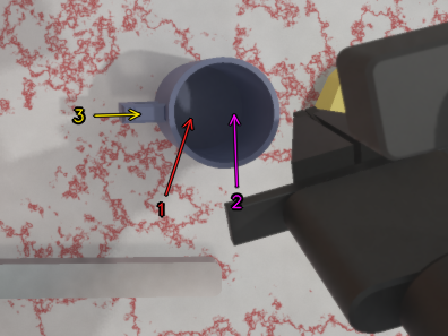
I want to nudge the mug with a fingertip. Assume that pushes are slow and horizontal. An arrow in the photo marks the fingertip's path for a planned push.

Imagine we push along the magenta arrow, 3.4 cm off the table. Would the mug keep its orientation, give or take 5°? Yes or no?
No
